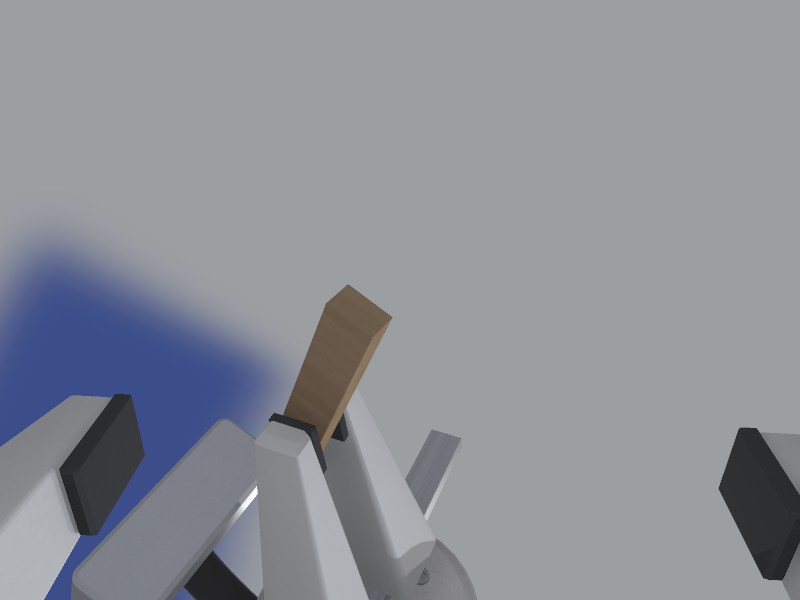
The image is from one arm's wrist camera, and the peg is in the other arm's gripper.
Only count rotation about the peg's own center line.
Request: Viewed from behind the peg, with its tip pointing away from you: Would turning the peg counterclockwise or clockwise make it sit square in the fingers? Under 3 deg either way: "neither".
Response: clockwise

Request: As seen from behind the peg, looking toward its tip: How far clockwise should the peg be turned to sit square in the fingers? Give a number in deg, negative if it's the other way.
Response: 6.9

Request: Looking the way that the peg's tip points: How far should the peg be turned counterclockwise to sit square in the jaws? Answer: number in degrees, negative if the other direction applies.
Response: -6.9
